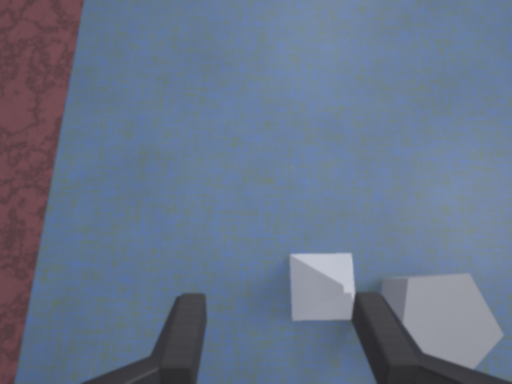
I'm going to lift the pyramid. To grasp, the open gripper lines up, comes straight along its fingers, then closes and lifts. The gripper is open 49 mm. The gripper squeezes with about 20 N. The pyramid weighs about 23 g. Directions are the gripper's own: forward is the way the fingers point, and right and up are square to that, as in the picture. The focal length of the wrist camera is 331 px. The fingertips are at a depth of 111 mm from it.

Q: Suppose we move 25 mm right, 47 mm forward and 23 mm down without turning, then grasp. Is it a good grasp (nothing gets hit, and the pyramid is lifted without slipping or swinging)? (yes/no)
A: yes
